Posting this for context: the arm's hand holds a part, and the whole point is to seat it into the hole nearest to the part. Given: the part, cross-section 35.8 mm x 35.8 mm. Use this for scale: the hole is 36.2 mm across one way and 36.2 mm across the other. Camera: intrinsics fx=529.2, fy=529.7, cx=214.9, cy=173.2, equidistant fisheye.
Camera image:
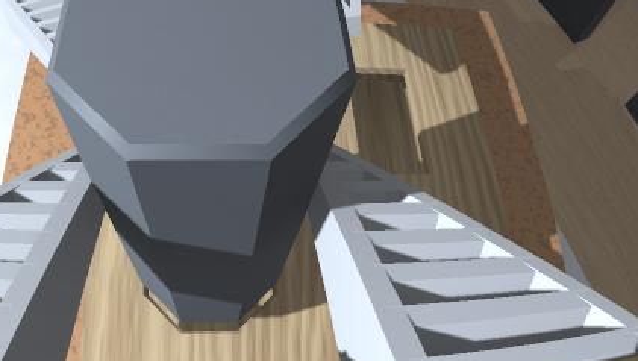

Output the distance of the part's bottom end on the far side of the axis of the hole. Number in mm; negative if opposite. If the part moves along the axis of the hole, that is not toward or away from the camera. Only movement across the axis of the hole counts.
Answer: 0
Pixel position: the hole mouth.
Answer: (210, 268)
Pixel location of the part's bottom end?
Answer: (209, 257)
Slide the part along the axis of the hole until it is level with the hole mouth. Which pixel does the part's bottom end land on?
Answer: (210, 268)
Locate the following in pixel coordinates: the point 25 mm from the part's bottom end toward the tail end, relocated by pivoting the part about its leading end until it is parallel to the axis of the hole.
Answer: (208, 224)
